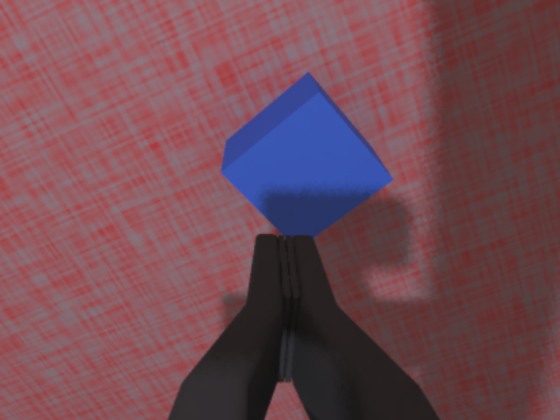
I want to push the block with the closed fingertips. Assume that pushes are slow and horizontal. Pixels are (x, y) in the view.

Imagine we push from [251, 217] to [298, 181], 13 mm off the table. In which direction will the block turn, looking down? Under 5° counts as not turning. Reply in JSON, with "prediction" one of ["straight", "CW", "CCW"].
{"prediction": "CCW"}
